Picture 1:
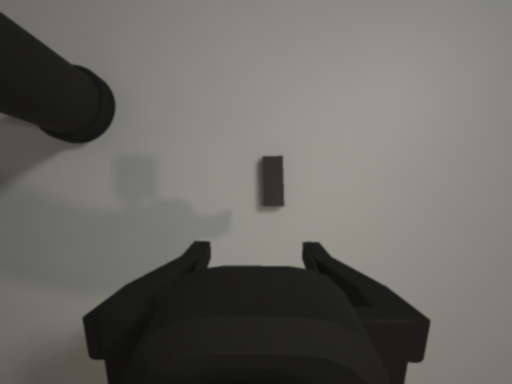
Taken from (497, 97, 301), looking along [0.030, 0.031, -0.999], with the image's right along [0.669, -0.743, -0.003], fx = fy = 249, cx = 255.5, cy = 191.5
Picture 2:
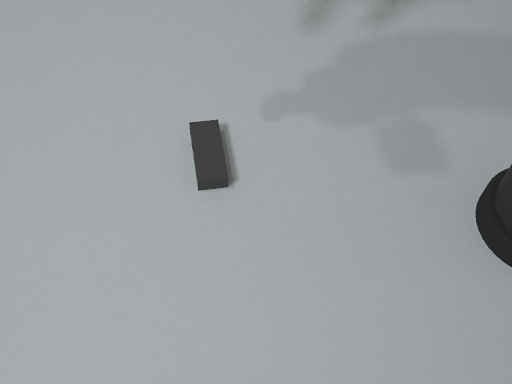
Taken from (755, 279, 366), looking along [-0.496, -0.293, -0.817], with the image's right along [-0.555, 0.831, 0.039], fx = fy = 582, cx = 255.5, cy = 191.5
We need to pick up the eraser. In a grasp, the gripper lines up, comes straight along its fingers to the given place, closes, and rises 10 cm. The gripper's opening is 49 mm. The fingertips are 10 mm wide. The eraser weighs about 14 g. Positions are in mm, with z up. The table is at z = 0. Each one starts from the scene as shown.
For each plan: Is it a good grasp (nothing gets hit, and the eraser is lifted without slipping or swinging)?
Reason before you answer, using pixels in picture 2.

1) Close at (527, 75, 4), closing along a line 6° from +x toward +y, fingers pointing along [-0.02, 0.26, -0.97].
Open fingertips: (167, 162) and (200, 121)
Their height above the table: 4 mm
Way in: clear.
The fingers overlap it by 9 mm from their tips.
They only catch its edge, so the first finger pushes it aside.
Answer: No

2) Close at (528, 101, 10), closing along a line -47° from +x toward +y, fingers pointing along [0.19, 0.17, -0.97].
Open fingertips: (178, 155) and (240, 149)
Their height above the table: 10 mm
Way in: clear.
The fingers overlap it by 4 mm from their tips.
Width at the pads: 23 mm
Once gripped, the pads press on it head-on.
Weight: about 14 g
Center of mass: (208, 154)
The pads can hold that.
Answer: Yes

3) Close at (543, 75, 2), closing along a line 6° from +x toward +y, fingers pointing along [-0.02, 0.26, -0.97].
Open fingertips: (154, 177) and (188, 135)
Their height above the table: 2 mm
Way in: a finger hits the eraser at (189, 122).
Answer: No
